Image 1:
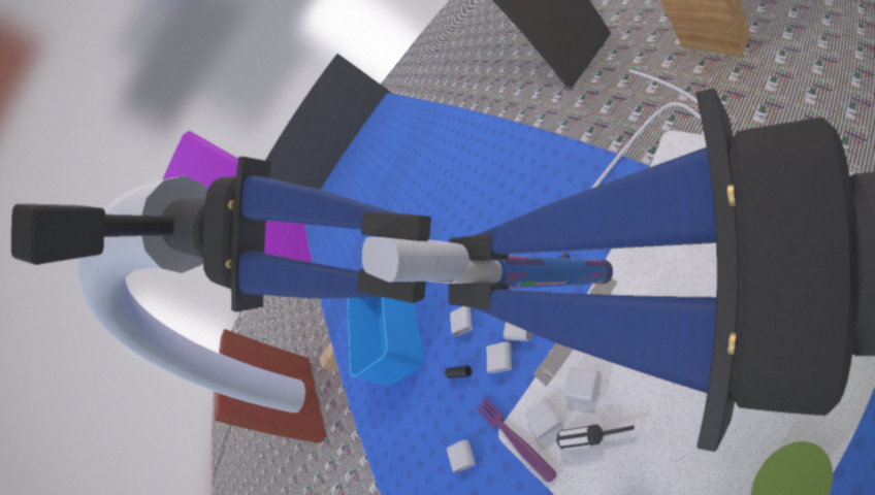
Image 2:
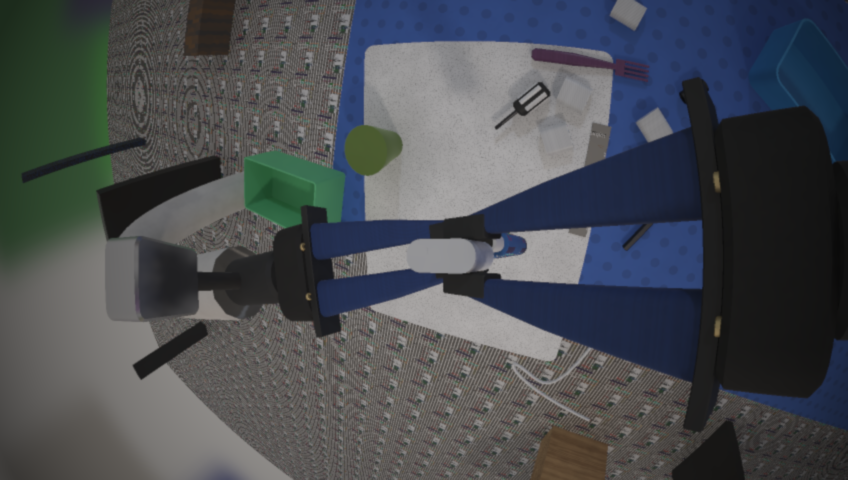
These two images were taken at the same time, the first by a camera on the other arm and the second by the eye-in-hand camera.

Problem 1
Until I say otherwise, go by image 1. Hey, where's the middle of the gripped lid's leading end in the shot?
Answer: (445, 259)
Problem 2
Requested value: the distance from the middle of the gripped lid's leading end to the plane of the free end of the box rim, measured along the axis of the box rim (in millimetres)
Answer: 0.7 mm
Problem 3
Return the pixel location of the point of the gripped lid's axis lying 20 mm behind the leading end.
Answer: (404, 258)
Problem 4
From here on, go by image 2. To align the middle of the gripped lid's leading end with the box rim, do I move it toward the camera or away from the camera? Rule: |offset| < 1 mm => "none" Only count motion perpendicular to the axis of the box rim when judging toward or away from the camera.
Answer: toward
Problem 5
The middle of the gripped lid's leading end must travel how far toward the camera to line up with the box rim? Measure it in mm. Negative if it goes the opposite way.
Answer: 3.2
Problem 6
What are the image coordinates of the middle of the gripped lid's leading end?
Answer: (463, 256)
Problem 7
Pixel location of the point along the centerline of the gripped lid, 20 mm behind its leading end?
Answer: (449, 256)
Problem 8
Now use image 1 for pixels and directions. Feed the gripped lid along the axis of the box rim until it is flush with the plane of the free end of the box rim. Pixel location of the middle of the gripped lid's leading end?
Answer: (446, 259)
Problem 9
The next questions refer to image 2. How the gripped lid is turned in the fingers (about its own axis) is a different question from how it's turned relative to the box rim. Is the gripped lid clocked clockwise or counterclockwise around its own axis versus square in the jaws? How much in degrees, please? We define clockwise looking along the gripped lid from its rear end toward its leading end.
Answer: 0.0°
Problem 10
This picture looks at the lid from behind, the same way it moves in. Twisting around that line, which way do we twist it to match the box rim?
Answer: Counterclockwise.
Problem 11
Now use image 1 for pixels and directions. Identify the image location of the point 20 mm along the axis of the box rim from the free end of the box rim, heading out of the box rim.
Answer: (400, 270)
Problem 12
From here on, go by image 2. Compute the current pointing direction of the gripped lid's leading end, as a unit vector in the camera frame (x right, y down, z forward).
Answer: [0.43, 0.05, 0.90]
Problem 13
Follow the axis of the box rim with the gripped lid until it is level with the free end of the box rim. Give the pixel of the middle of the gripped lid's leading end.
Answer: (463, 256)
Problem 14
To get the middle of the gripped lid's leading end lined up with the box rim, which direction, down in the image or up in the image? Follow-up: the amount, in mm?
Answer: up, 5.8 mm
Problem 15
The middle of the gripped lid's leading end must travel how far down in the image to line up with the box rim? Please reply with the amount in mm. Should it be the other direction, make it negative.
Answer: -5.8
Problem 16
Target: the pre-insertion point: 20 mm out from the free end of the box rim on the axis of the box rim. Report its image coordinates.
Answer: (458, 244)
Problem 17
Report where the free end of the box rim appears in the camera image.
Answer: (470, 244)
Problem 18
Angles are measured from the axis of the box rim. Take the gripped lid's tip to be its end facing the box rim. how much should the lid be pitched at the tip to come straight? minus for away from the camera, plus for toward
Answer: -2.2°
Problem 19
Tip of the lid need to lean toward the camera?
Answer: No
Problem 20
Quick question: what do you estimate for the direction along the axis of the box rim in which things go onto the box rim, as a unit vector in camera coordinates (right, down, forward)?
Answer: [0.39, 0.03, 0.92]
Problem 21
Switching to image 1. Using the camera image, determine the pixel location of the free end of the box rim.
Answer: (441, 271)
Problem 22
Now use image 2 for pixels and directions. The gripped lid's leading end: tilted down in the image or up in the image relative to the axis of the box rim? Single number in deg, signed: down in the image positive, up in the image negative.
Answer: 0.8
